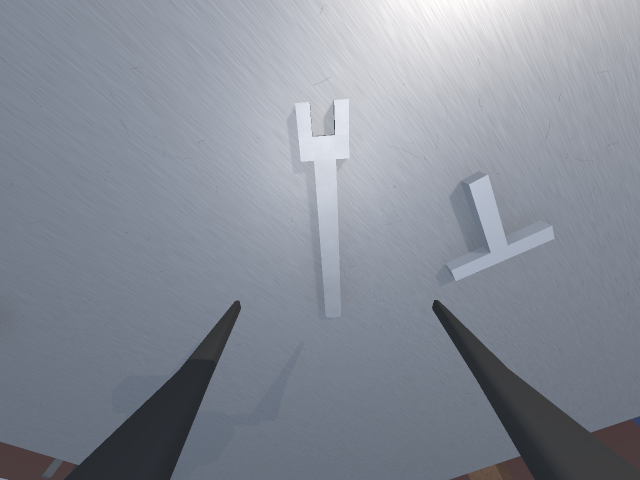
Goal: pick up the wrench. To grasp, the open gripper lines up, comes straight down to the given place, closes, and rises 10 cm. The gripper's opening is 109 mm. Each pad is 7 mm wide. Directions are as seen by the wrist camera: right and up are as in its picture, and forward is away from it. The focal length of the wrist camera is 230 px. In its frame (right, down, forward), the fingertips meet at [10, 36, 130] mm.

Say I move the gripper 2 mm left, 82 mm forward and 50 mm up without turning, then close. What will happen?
The fingers miss it, and close on air.

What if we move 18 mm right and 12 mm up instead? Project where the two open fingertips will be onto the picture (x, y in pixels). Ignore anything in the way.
[272, 282] and [465, 282]

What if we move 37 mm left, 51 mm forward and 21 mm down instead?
[215, 313] and [353, 313]

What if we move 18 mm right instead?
[271, 304] and [463, 303]

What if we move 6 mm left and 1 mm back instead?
[228, 304] and [422, 304]

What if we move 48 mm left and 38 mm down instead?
[154, 371] and [347, 371]

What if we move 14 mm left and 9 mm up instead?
[215, 287] and [407, 287]

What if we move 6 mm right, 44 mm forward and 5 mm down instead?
[268, 294] and [412, 293]

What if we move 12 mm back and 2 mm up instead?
[231, 307] and [444, 306]
